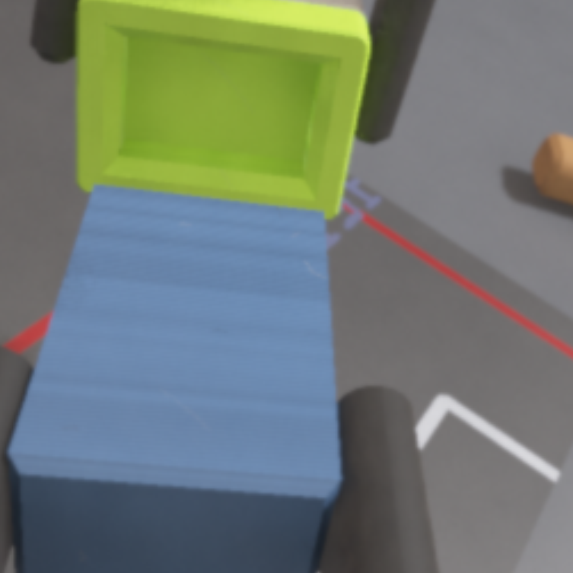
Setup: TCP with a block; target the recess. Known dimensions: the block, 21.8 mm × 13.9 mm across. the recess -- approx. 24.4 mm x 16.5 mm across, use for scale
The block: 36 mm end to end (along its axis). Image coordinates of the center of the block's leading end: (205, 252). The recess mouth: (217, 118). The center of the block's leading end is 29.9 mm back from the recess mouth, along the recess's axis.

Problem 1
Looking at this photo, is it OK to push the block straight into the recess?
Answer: Yes. It's lined up and straight, so slide it straight in.
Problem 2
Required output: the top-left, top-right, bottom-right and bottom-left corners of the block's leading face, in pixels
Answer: (105, 188), (313, 213), (296, 310), (102, 289)
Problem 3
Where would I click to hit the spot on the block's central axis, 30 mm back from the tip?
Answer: (178, 479)
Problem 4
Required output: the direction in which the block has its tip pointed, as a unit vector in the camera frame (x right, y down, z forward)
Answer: [-0.04, -0.59, 0.80]
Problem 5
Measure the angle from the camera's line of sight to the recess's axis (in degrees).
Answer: 26.3°
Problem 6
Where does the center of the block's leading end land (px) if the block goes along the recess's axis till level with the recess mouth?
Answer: (221, 119)
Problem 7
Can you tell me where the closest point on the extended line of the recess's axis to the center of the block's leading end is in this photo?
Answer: (200, 250)
